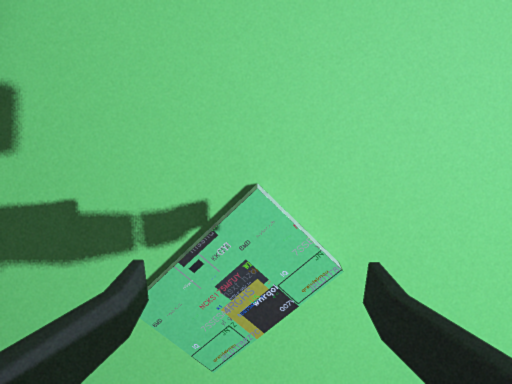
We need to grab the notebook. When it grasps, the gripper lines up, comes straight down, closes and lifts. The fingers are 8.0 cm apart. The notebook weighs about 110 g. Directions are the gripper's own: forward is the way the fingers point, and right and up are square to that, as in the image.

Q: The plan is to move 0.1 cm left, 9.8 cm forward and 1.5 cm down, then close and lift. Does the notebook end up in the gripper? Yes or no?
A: No

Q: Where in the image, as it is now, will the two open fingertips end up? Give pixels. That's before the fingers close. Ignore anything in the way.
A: [196, 214] and [312, 216]
